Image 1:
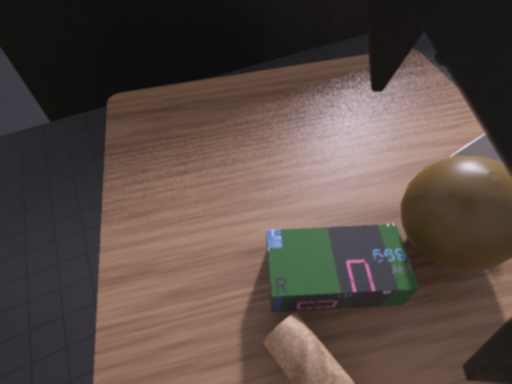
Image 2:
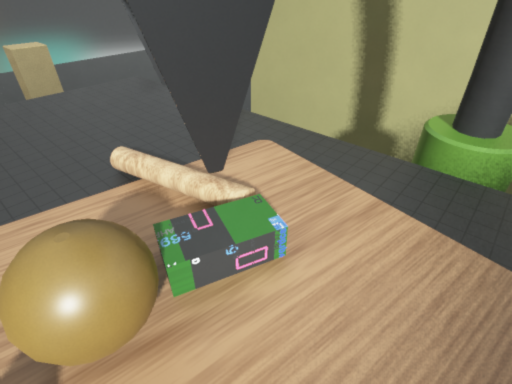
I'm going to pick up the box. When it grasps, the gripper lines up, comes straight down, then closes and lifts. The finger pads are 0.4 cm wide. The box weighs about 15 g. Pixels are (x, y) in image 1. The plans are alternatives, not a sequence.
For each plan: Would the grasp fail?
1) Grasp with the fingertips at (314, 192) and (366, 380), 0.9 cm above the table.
No.
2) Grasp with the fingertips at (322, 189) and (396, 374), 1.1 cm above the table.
No.
